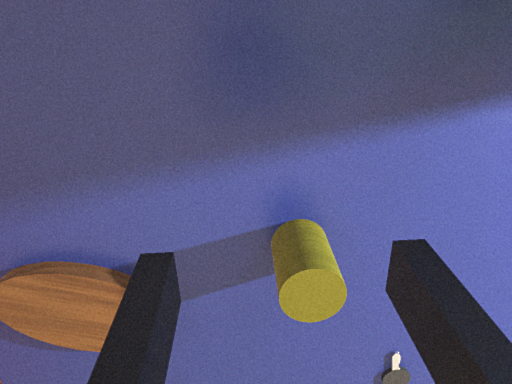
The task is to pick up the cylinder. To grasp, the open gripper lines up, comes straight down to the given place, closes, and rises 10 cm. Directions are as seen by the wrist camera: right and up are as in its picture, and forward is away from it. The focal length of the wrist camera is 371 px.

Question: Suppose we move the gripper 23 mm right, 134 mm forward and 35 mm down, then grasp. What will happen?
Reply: It's held firmly, and lifts cleanly.

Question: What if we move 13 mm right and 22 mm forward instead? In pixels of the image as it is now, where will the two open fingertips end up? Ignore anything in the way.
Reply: (227, 262) and (403, 253)

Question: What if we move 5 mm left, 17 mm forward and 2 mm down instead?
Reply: (173, 271) and (355, 261)

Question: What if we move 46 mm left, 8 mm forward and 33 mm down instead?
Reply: (40, 374) and (237, 362)

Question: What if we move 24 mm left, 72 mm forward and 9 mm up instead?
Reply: (159, 223) and (286, 217)

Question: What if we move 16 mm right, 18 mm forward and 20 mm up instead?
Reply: (235, 207) and (415, 198)

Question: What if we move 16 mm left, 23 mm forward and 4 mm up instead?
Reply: (147, 249) and (322, 240)

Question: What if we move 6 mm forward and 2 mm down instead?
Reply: (182, 276) and (380, 265)
